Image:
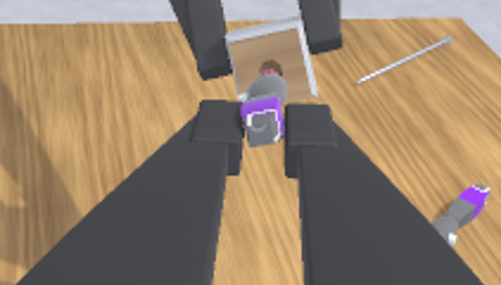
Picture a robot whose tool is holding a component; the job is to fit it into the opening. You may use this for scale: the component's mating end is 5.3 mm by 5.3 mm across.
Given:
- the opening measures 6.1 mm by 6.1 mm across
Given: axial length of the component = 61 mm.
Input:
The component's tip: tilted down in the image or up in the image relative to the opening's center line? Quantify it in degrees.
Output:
0°
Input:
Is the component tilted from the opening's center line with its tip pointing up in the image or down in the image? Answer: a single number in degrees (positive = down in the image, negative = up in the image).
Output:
0
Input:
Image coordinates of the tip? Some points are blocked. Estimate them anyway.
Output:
(269, 78)
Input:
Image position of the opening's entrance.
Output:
(270, 71)
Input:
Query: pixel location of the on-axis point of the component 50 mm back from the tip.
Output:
(262, 121)
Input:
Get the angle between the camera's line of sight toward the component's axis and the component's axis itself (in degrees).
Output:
10°
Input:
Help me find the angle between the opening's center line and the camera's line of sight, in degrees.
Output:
10°
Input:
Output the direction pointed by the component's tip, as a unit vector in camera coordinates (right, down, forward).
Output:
[0.05, -0.22, 0.97]
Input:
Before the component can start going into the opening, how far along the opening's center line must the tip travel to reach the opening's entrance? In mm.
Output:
Hard to tell when looking along the axis: probably 3 to 28 mm. A look from the side would help.
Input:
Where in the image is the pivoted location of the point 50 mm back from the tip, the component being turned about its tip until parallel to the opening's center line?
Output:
(261, 120)
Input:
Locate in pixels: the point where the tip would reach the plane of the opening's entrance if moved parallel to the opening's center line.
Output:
(270, 72)
